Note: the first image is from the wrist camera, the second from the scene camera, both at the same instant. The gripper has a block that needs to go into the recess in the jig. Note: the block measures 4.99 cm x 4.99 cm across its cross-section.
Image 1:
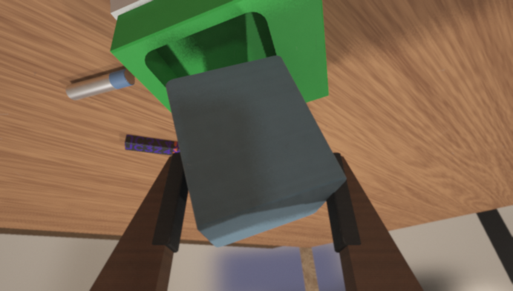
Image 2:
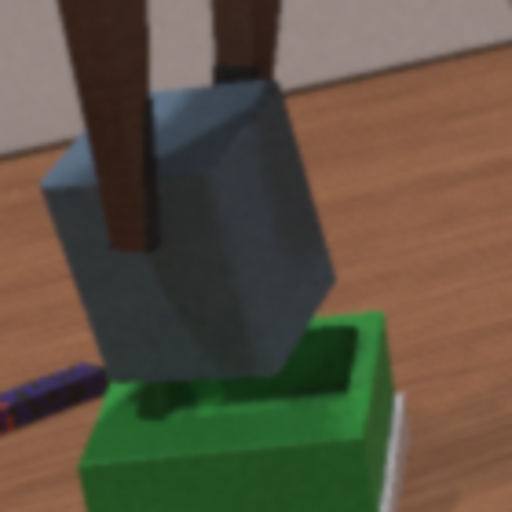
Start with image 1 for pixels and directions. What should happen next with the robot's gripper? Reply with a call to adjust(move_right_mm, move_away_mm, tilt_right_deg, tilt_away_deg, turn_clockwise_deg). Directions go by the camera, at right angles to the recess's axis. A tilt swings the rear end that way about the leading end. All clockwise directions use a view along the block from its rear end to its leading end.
adjust(-1.0, -4.9, -10, -4, -17)

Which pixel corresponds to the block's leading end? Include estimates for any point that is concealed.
[229, 104]

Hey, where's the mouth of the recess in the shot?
[224, 79]

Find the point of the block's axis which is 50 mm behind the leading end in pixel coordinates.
[264, 200]

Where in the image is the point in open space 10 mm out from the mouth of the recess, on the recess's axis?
[226, 94]

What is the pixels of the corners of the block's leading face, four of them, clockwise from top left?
[164, 81], [281, 54], [272, 119], [191, 142]

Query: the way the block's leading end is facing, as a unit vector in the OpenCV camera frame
[-0.32, -0.84, 0.44]

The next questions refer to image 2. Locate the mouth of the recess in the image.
[249, 371]

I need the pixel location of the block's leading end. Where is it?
[224, 330]

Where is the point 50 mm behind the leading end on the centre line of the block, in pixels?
[169, 160]

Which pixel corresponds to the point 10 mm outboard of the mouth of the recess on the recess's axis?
[244, 335]

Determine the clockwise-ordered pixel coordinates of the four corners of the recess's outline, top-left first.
[161, 343], [361, 322], [346, 401], [131, 423]

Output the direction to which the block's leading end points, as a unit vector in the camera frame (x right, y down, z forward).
[0.27, 0.79, 0.55]

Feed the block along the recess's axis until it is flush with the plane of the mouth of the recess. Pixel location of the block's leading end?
[231, 372]

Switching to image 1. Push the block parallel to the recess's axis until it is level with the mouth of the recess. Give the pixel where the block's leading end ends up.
[227, 86]

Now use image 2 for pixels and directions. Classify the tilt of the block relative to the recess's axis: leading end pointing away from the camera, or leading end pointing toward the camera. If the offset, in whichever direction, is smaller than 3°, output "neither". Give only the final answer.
Away

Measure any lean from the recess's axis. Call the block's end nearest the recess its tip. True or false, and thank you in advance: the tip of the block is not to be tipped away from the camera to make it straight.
True
